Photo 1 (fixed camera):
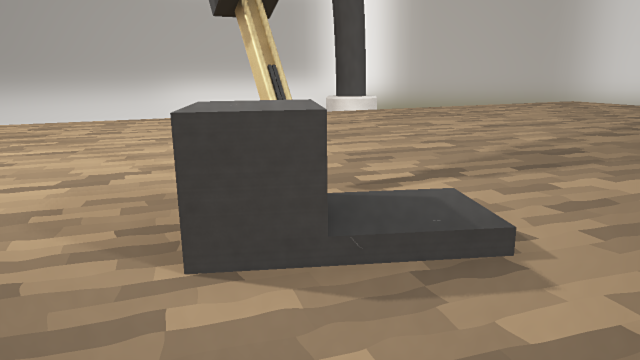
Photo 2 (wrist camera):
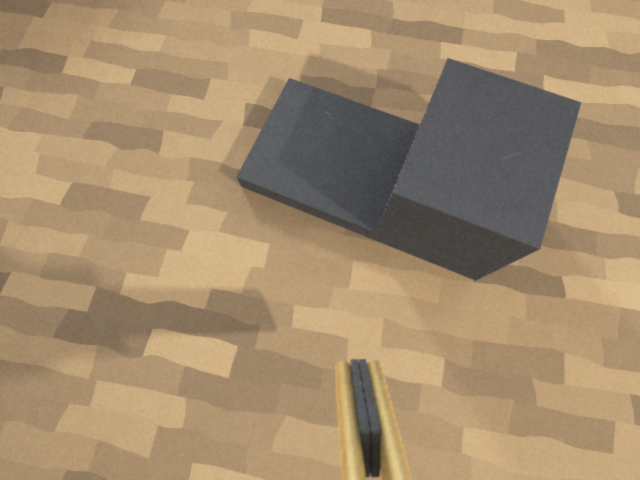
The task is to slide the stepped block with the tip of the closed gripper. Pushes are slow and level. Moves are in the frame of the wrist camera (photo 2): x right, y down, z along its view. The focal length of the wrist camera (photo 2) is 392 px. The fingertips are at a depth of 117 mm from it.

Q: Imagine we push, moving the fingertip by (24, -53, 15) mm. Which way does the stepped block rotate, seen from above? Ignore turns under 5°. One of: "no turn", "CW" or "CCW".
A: no turn

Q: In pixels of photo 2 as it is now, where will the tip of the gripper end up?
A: (423, 203)

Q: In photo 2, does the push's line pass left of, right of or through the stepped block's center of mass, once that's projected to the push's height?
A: Through it

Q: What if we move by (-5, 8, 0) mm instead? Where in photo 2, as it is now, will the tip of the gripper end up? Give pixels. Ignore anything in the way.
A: (342, 406)

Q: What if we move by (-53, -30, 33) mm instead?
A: (211, 268)

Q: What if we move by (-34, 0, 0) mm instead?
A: (244, 377)
